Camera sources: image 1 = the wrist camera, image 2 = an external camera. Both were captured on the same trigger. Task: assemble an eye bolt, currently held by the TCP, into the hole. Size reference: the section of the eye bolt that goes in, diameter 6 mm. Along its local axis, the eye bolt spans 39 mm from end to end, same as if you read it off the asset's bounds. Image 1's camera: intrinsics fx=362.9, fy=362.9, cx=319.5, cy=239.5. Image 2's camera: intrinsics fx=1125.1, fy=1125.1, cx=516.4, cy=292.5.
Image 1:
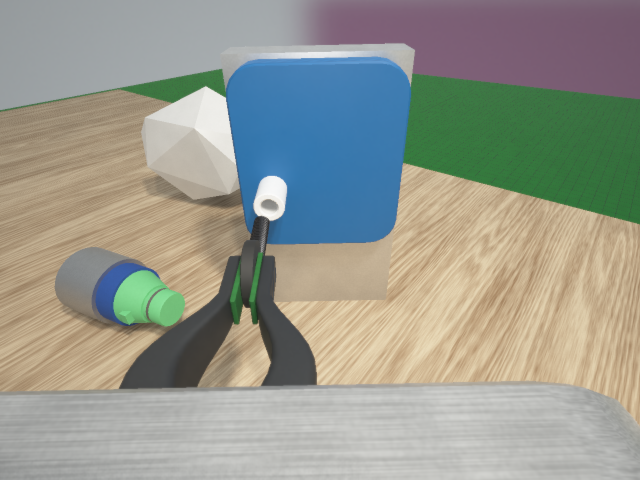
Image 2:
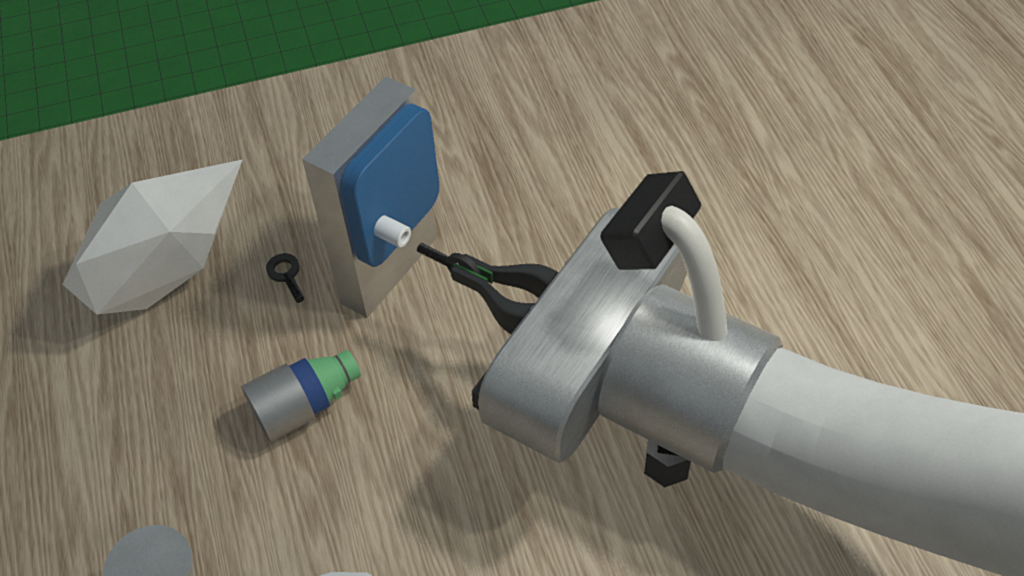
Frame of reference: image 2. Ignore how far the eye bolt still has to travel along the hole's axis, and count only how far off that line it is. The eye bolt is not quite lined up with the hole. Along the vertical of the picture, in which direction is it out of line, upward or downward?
Downward

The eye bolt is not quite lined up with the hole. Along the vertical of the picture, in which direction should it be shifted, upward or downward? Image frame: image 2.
Upward
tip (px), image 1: (262, 222)
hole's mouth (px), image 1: (268, 207)
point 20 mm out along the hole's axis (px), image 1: (263, 235)
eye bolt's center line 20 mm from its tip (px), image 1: (255, 255)
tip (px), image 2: (419, 247)
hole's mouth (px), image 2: (404, 237)
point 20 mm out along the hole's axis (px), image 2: (434, 252)
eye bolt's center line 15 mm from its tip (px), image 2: (441, 258)
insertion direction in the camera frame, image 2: [-0.84, -0.42, 0.34]
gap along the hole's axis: 11.0 mm
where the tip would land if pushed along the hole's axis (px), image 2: (403, 239)
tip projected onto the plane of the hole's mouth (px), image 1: (265, 207)
